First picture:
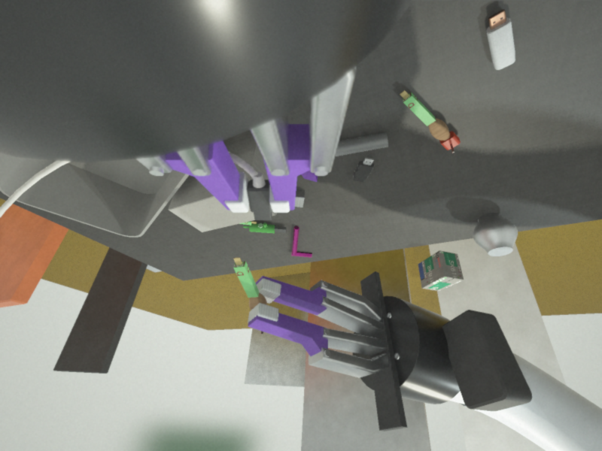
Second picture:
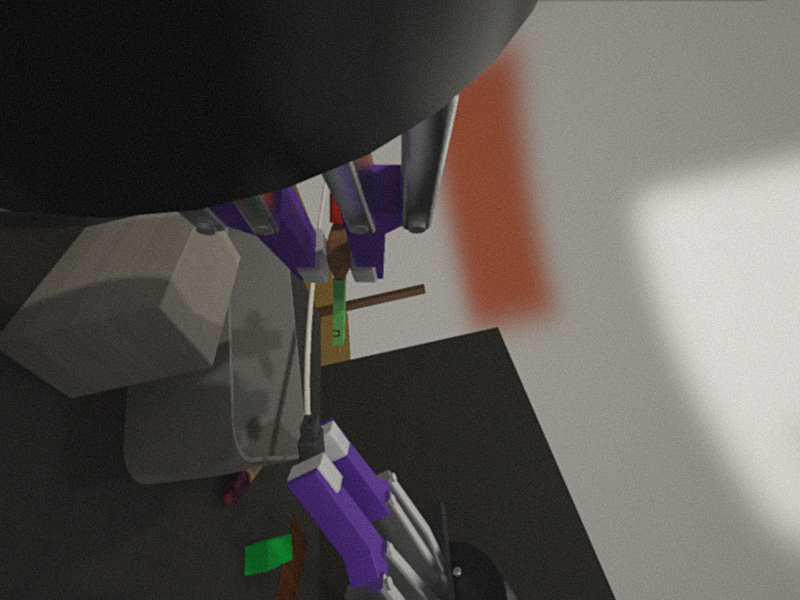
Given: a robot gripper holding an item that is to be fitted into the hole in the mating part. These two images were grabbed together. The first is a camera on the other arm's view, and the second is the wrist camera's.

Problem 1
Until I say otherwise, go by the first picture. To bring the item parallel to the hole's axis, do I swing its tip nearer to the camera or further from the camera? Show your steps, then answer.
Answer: Tip at x=236, y=257
30 mm back along its center line: x=250, y=287
If it were straight, that would be at x=243, y=284
The difference has a component of 5.2 px nearer to the camera
At about 1.25 px/mm, that's 5.2 / 1.25 = 4.2 mm
Its back end leans asin(4.2 / 30) = 8° that way, so its tip points further from the camera
Answer: nearer

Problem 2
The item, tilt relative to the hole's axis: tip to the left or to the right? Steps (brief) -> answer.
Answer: Tip at x=236, y=257
30 mm back along its center line: x=250, y=287
If it were straight, that would be at x=243, y=284
The difference has a component of 6.1 px to the right
At about 1.5 px/mm, that's 6.1 / 1.5 = 4.1 mm
Its back end leans asin(4.1 / 30) = 8° that way, so its tip points to the left
Answer: left

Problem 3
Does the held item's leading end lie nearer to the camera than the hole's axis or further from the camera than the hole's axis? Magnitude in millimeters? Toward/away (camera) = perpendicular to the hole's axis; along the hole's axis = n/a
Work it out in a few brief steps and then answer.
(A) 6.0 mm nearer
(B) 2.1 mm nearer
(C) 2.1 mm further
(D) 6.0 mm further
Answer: The first picture: tip at x=236, y=257, hole at x=263, y=216
The second picture: tip at x=338, y=351, hole at x=309, y=420
Let g be the gap along the axis, d the offset away from the first picture's camera, and s the offset to the right in the first picture
s ≈ -20.0 mm
In the first picture it looks 22.7 mm out along the axis: 0.71 g - 0.7 d - 0.06 s = 22.7
In the second picture it looks 27.8 mm out along the axis: 0.82 g + 0.3 d - 0.48 s = 27.8
Solving: g = 24.4 mm, d = -6.0 mm
Answer: A

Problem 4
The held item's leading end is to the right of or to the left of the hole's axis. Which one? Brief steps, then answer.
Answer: Tip at x=236, y=257, hole at x=263, y=216
Gap along the axis ≈ 24.3 mm
Pushed straight in, it lands at x=229, y=231
Its miss has a component of 36.3 px to the left
Scale that way ≈ 1.81 px/mm
Offset = 36.3 / 1.81 = 20.1 mm
Answer: left

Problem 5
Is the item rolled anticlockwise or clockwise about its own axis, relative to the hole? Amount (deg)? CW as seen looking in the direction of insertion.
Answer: Hard to tell from this view: probably between 22 degrees clockwise and 11 degrees anticlockwise. I'd look again from closer, or from another side.
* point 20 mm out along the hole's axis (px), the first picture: x=266, y=239
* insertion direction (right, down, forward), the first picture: [0.00, -0.69, -0.73]
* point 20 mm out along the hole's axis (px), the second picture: x=305, y=379
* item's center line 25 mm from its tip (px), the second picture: x=339, y=304
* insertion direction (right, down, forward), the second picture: [0.01, 0.95, 0.31]
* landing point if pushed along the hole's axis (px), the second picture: x=341, y=397
